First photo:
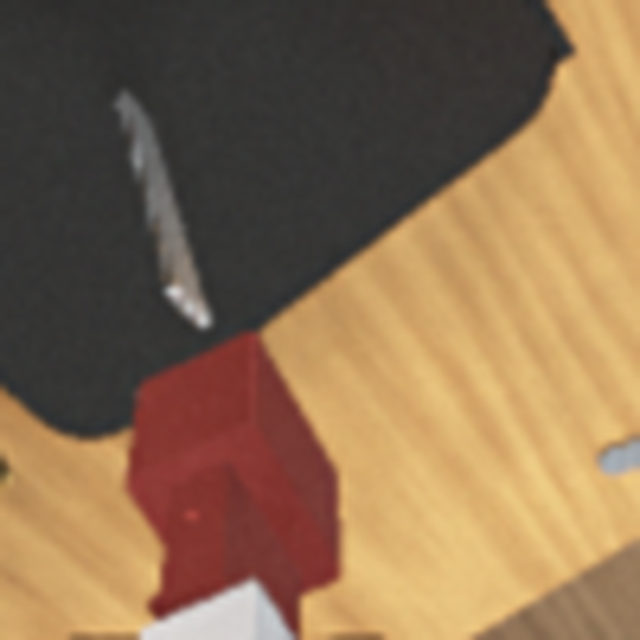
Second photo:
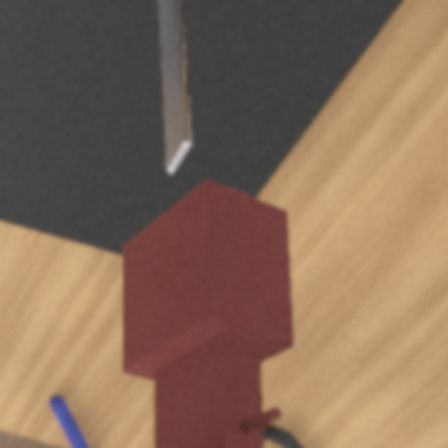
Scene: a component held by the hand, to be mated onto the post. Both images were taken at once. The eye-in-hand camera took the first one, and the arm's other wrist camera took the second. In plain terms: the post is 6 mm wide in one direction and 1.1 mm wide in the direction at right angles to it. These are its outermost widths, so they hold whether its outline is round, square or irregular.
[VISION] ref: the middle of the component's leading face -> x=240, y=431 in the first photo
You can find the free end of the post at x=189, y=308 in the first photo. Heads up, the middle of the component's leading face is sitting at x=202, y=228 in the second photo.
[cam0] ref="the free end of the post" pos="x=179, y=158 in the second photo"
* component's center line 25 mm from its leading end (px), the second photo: x=206, y=414
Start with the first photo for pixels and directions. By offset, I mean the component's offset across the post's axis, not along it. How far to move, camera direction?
4 mm toward the camera.
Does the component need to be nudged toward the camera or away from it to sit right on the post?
Toward it
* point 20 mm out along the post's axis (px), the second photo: x=186, y=267
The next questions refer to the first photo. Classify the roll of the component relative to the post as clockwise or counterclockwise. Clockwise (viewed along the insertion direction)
clockwise
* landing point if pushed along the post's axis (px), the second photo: x=195, y=135
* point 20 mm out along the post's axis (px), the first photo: x=221, y=421
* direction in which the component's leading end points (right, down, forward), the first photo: [-0.02, -0.60, 0.80]
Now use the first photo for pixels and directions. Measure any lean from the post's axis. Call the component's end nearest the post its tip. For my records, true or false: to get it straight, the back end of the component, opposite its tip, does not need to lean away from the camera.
False
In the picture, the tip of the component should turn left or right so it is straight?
left
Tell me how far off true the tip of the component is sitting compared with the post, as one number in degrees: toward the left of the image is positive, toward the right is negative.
-9°
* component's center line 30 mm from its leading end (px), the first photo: x=232, y=613
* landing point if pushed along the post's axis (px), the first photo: x=212, y=336
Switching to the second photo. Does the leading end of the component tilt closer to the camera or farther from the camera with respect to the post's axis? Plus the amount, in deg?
closer, 13 deg
